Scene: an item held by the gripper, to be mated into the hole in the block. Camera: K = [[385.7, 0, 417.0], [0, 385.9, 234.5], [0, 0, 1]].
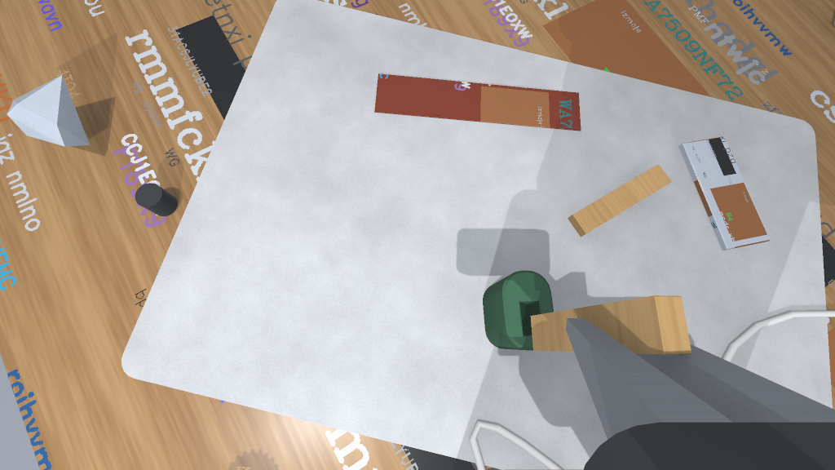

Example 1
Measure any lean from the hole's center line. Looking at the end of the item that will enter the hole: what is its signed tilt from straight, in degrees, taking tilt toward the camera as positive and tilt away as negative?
5°
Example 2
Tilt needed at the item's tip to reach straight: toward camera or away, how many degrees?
Away, 5°
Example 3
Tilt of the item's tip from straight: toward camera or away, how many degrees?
Toward, 5°
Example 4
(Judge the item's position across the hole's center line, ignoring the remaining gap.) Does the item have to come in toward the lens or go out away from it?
out
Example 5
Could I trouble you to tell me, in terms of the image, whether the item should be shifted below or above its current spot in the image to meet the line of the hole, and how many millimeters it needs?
Above, 7.2 mm
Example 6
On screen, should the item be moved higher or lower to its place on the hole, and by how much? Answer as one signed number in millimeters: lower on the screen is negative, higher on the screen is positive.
+7.2 mm
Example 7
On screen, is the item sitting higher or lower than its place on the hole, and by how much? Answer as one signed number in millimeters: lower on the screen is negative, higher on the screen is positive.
-7.2 mm
